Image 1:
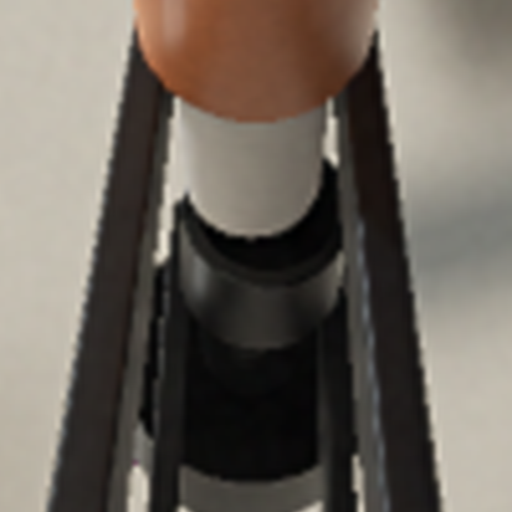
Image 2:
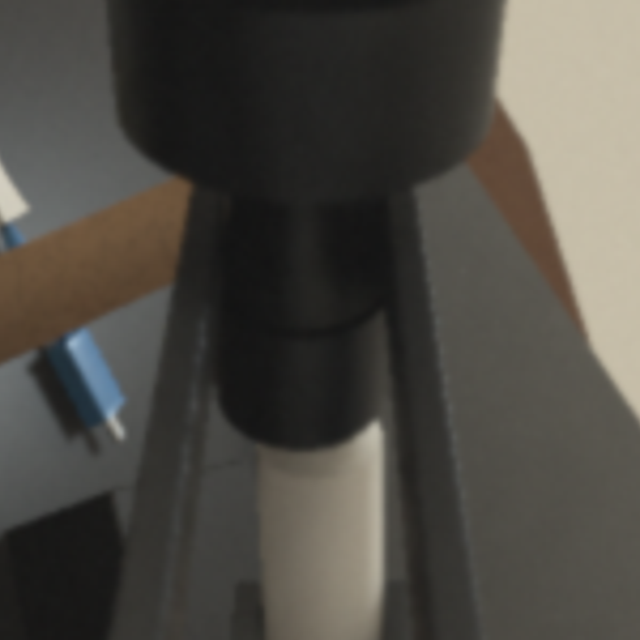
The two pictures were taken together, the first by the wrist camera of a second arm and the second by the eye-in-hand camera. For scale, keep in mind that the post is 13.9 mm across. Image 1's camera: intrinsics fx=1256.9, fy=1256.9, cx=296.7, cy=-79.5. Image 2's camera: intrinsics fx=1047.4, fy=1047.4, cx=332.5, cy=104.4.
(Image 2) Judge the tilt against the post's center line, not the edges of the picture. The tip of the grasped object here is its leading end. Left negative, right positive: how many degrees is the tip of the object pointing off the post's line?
-2°

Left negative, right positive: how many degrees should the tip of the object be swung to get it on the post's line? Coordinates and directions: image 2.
2°

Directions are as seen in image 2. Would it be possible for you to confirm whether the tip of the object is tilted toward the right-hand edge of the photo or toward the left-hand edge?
It is tilted toward the left-hand edge.

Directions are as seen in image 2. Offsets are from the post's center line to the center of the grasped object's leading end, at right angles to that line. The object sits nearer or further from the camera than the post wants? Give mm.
Nearer, 1.1 mm.

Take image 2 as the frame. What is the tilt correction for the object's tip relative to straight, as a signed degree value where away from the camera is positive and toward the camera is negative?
-10°

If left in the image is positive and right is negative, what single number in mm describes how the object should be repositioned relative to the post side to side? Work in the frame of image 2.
-1.8 mm
